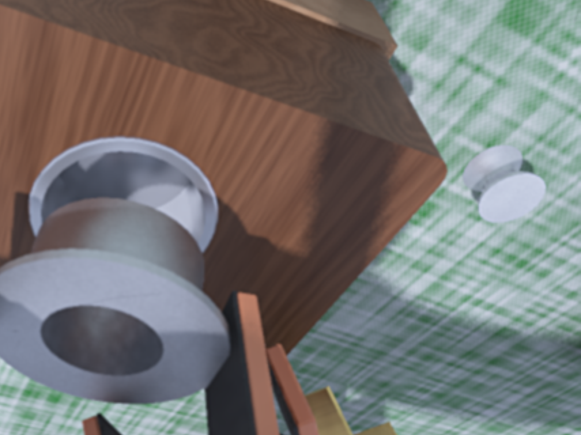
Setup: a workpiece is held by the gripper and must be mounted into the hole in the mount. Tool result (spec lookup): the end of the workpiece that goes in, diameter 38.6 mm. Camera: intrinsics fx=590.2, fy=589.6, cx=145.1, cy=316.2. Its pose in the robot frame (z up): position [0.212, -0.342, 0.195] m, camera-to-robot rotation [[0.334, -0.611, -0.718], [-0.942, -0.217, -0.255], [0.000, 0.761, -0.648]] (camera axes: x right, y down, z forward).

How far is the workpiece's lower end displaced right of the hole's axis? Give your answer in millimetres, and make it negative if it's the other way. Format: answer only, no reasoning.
-1
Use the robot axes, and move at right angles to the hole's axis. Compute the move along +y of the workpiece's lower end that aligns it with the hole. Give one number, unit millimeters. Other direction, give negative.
0
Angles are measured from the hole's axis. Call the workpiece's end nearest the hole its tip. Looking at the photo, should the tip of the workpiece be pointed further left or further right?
It should be pointed further left.
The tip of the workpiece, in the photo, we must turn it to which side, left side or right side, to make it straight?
left
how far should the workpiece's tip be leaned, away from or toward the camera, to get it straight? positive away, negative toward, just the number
+5°
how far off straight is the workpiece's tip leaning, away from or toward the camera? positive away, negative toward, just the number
-5°
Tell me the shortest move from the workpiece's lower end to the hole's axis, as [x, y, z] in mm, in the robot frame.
[1.0, -0.3, 0.0]
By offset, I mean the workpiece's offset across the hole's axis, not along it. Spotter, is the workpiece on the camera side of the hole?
No
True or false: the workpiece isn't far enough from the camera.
False
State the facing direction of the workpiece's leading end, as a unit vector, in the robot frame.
[0.12, -0.10, -0.99]
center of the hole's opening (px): (123, 221)
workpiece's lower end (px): (119, 262)
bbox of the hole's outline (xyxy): [41, 151, 205, 278]
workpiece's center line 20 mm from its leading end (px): (103, 334)
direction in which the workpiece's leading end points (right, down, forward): [0.13, -0.80, 0.58]
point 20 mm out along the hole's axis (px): (121, 281)
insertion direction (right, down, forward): [0.00, -0.76, 0.65]
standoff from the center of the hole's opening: 13 mm
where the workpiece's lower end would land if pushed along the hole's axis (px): (120, 224)
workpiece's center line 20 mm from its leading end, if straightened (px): (116, 330)
